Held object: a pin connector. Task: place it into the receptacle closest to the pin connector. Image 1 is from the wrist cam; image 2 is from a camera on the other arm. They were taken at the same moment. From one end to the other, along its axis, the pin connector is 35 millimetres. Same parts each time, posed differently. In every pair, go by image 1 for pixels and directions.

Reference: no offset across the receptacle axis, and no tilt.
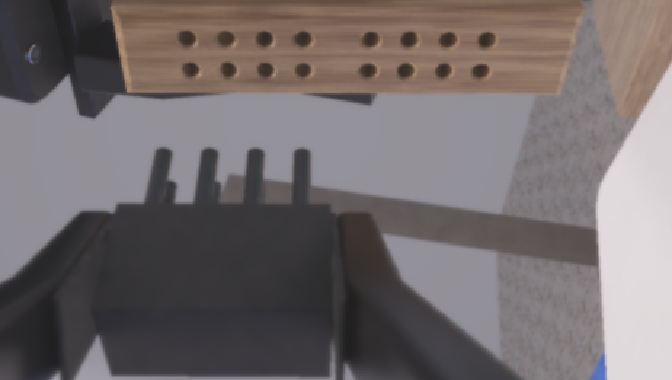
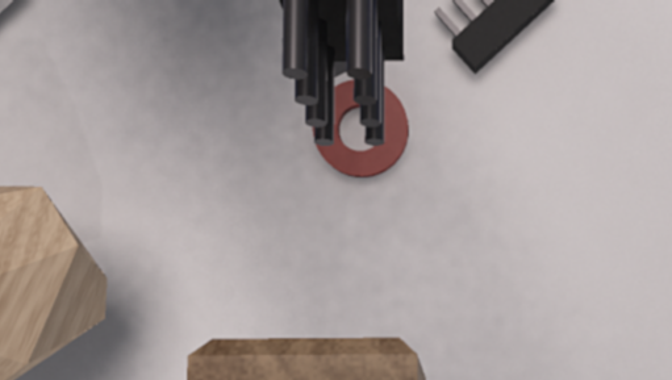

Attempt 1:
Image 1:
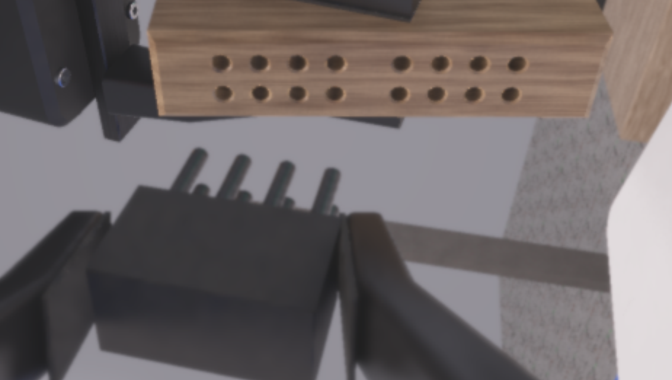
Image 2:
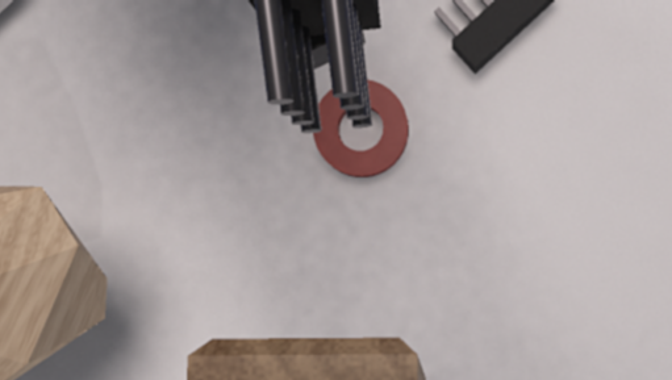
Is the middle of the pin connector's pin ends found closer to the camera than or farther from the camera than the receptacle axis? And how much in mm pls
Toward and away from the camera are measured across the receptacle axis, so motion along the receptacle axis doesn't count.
1.5 mm closer
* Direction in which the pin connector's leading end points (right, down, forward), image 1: [0.23, -0.53, 0.82]

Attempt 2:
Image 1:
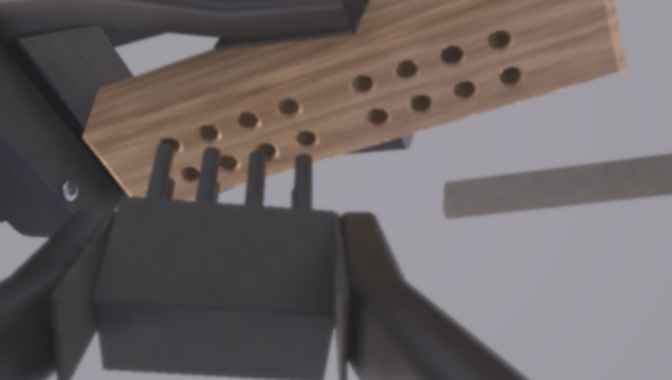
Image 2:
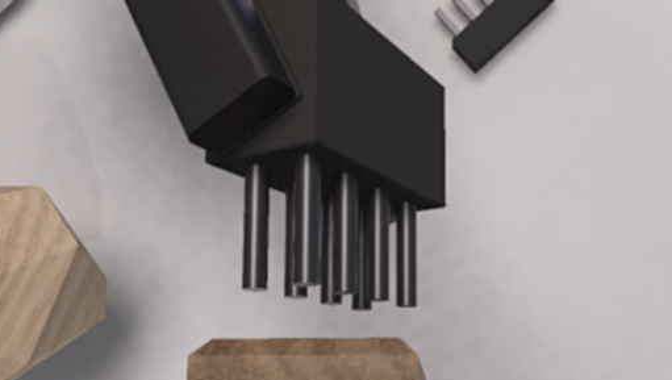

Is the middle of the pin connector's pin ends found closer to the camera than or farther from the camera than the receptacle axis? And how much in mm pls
0.0 mm
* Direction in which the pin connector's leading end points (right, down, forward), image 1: [0.01, -0.64, 0.77]

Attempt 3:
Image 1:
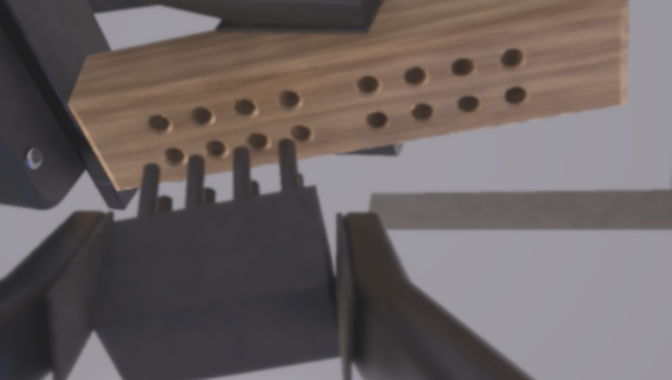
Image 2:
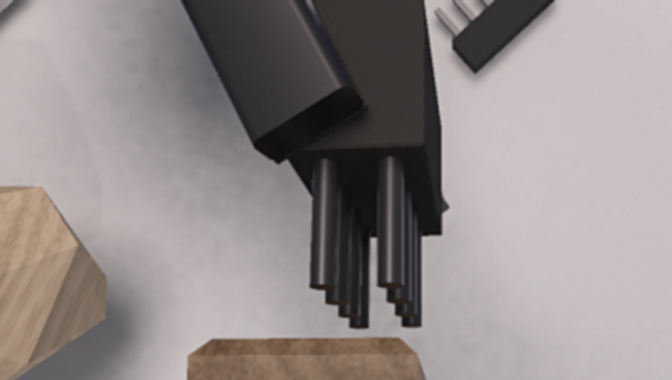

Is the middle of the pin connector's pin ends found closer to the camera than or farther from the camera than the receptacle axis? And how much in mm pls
5.4 mm farther
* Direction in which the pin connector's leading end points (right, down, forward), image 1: [-0.07, -0.62, 0.78]

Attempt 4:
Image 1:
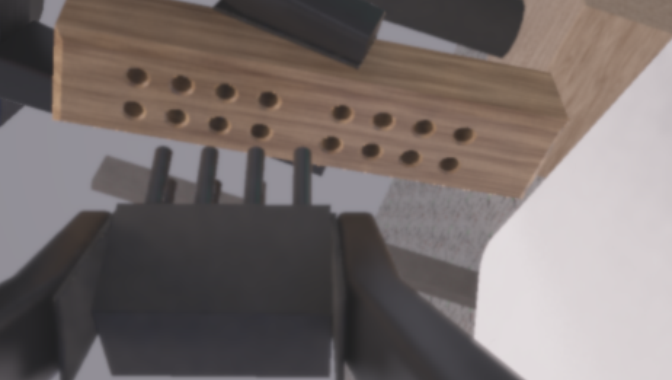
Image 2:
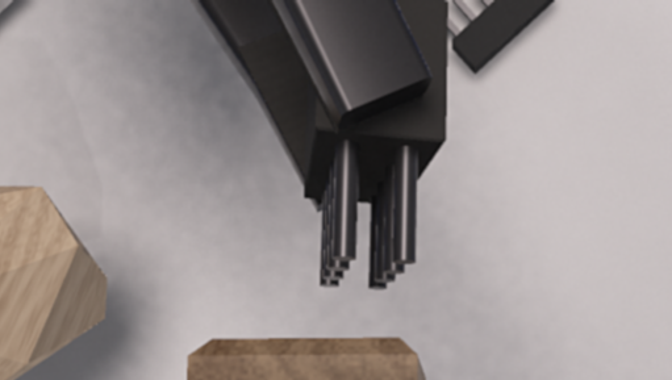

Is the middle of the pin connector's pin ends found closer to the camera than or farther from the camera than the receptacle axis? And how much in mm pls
3.1 mm farther
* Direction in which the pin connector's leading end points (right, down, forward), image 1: [0.01, -0.67, 0.74]

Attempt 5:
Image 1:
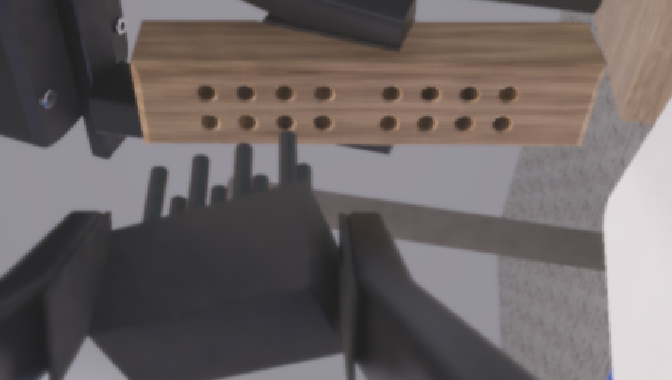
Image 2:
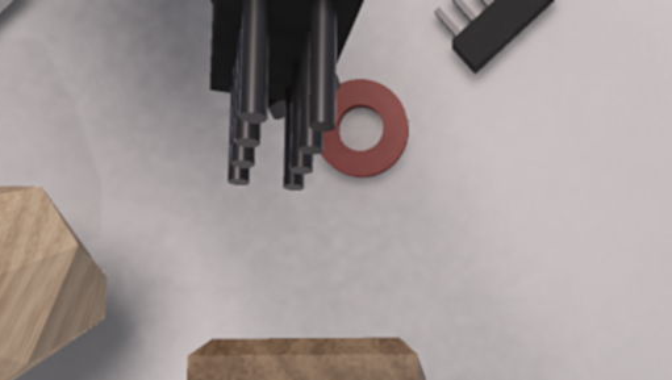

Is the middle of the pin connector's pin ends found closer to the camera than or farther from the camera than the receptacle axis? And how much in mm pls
7.2 mm closer
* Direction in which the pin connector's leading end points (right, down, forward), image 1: [-0.02, -0.65, 0.76]
